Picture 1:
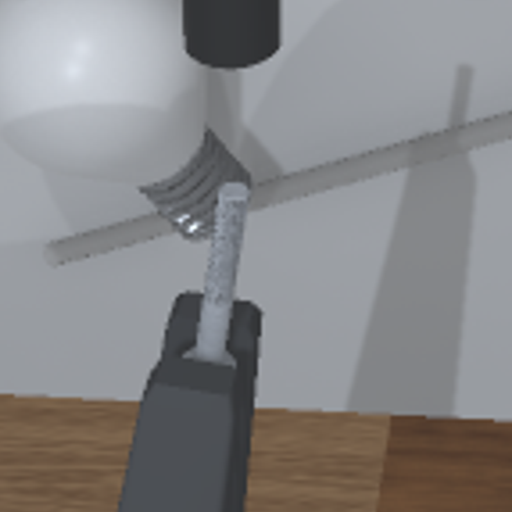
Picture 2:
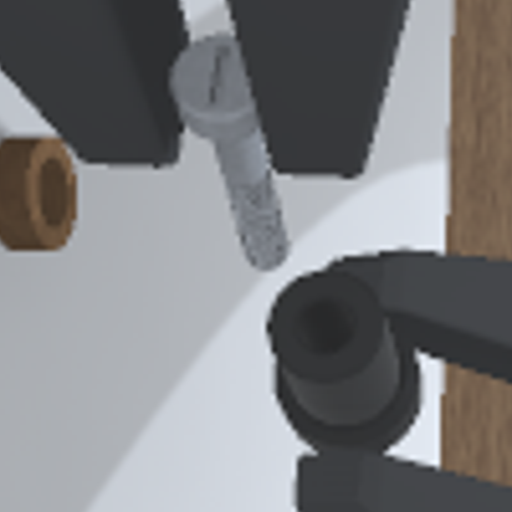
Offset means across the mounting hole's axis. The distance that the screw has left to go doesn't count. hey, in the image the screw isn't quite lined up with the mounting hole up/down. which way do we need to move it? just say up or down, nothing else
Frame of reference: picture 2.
down

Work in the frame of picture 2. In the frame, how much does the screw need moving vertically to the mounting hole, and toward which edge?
1 mm, toward the bottom edge

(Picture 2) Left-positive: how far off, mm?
2 mm

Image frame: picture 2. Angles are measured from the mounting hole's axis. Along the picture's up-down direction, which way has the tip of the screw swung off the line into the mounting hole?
Downward

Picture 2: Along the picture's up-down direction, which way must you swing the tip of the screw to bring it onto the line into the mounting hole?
Upward

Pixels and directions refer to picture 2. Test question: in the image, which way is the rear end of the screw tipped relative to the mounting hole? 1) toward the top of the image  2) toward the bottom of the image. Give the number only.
1
